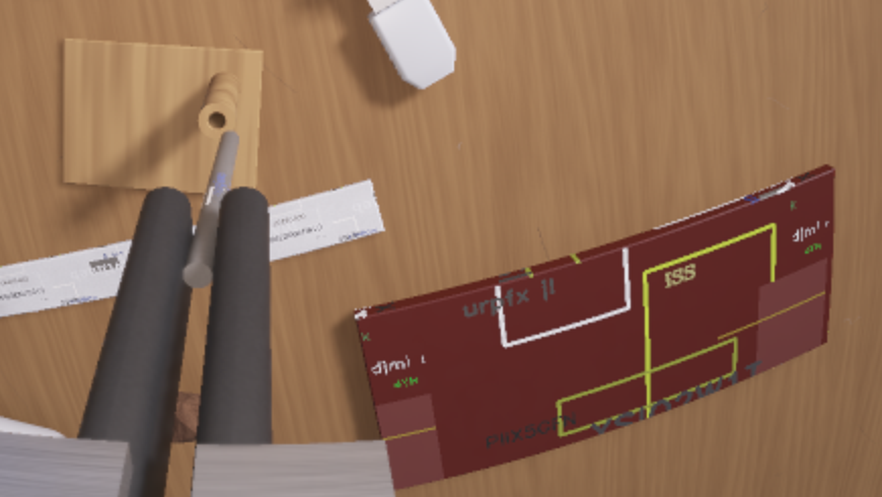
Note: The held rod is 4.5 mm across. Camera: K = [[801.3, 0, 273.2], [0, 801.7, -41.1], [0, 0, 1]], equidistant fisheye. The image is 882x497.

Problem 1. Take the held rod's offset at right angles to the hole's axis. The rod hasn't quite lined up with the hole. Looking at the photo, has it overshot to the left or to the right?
It has overshot to the right.
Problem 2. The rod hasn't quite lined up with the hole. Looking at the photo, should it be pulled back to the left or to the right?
It should be pulled back to the left.
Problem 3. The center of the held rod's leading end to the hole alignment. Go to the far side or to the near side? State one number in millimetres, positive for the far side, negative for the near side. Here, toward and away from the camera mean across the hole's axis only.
5
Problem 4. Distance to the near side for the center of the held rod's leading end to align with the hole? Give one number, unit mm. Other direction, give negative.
-5
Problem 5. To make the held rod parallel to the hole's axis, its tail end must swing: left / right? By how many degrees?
1° right
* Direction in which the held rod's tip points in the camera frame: [0.02, -0.07, 1.00]
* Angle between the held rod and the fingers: 8°
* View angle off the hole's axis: 16°
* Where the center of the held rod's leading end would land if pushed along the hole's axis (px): (235, 107)
